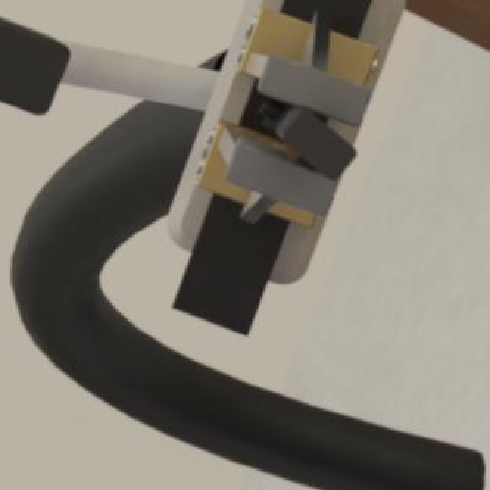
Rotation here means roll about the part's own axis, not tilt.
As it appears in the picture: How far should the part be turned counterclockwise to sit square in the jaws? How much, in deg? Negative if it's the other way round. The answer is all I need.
+20
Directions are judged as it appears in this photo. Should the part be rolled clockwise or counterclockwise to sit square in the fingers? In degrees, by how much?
20° counterclockwise
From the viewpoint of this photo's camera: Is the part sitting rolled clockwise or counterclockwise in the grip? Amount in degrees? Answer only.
20° clockwise
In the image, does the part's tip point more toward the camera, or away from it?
toward
